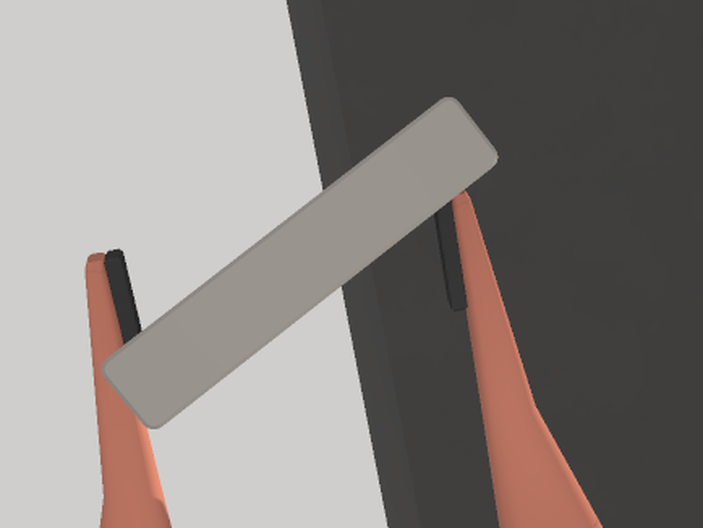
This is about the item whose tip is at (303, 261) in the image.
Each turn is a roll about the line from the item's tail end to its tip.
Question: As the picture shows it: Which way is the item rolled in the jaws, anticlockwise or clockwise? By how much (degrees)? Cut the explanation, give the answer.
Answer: anticlockwise, 28°
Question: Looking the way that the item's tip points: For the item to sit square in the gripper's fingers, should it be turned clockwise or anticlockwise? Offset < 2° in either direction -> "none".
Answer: anticlockwise
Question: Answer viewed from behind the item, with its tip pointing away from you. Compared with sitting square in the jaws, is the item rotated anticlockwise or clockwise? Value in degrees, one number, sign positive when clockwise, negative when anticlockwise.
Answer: 28
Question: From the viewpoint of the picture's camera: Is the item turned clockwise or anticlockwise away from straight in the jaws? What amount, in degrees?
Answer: anticlockwise, 28°
